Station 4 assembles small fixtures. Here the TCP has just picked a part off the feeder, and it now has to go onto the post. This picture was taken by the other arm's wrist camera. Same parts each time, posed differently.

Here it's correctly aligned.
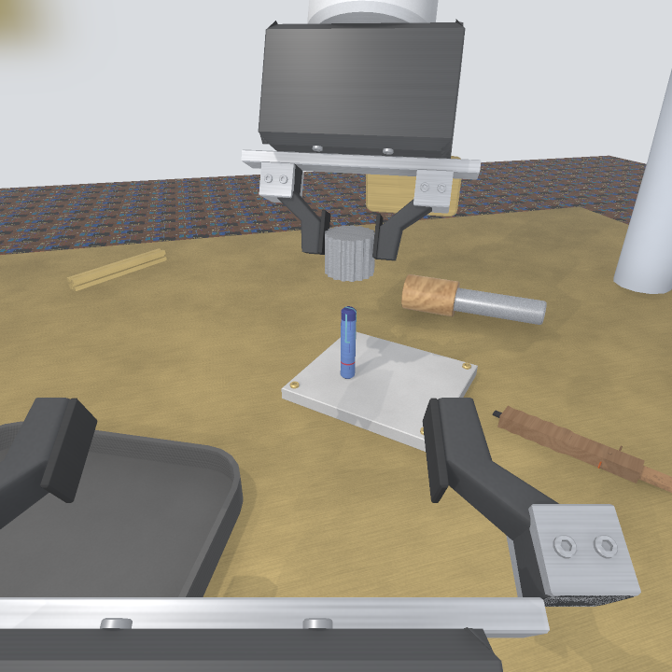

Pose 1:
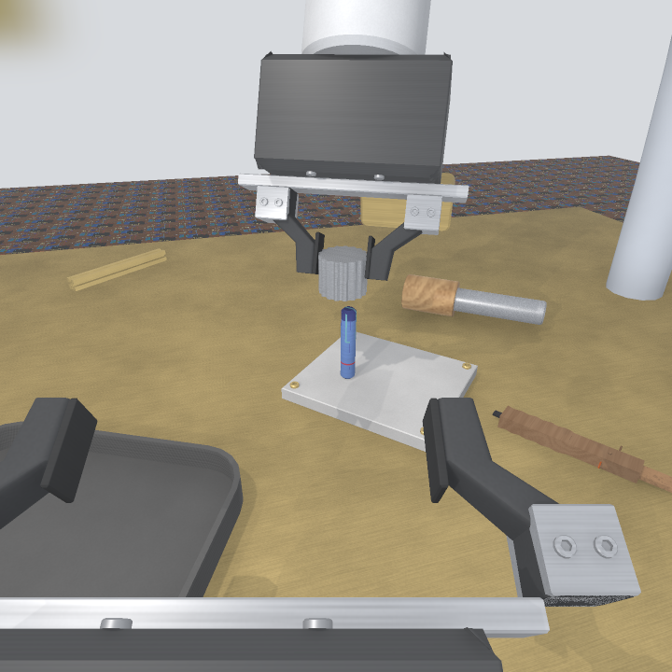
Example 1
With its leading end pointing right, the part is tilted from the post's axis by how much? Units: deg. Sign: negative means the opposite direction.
0
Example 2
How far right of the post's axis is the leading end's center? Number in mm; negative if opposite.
-3.5
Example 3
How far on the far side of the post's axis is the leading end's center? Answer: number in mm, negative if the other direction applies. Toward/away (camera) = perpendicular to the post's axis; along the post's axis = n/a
2.6
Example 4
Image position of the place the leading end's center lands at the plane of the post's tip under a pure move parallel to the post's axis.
[342, 306]
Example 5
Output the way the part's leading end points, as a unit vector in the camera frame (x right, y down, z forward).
[0.00, 0.87, 0.49]

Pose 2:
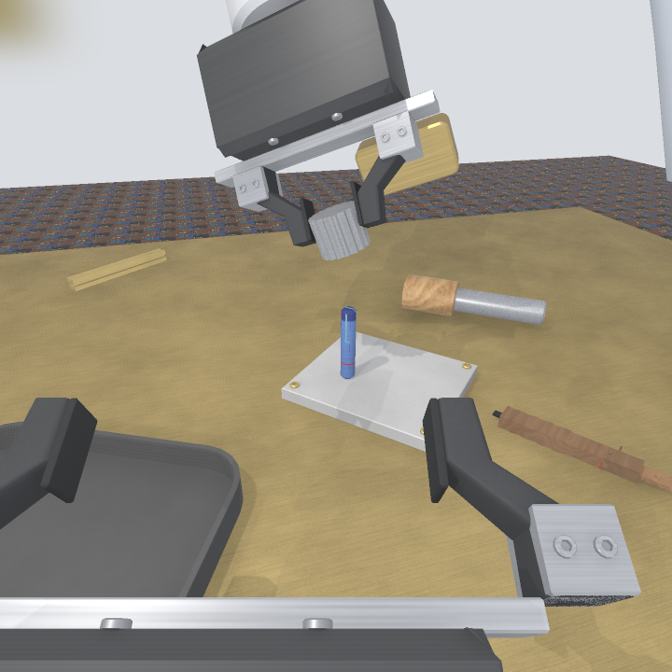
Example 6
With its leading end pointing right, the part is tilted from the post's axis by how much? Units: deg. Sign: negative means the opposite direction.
20
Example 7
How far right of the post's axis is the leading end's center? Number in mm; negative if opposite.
-1.8
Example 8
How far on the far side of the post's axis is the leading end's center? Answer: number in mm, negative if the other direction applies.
0.4
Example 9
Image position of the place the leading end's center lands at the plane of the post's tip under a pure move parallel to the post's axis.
[345, 308]
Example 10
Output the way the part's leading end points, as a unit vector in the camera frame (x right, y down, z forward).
[0.34, 0.85, 0.40]
